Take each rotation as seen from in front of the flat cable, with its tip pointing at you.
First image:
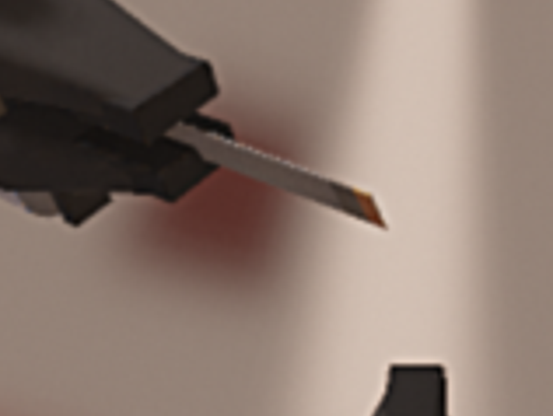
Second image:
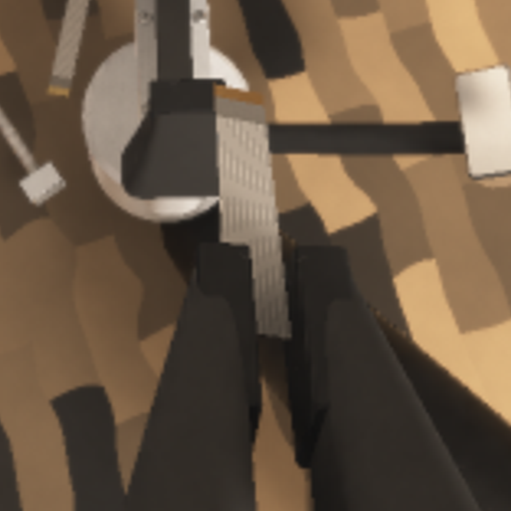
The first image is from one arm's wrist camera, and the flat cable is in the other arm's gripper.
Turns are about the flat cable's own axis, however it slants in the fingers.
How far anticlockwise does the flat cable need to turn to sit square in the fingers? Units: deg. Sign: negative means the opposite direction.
-12.6
